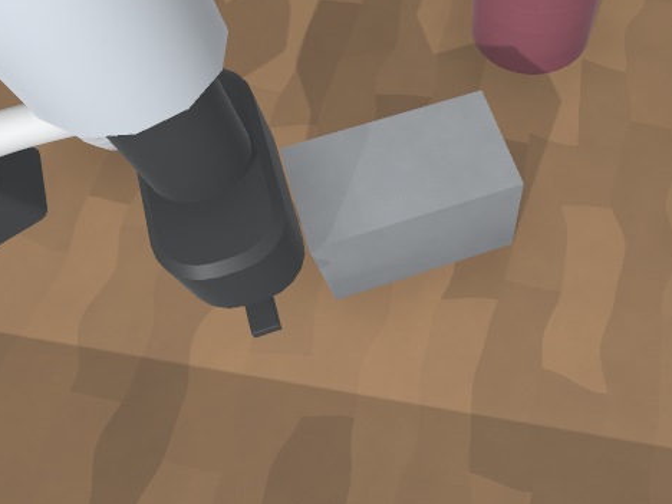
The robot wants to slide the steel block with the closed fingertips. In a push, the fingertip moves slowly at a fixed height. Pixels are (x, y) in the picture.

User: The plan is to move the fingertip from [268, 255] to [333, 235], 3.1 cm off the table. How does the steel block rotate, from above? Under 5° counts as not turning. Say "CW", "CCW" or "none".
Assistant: none
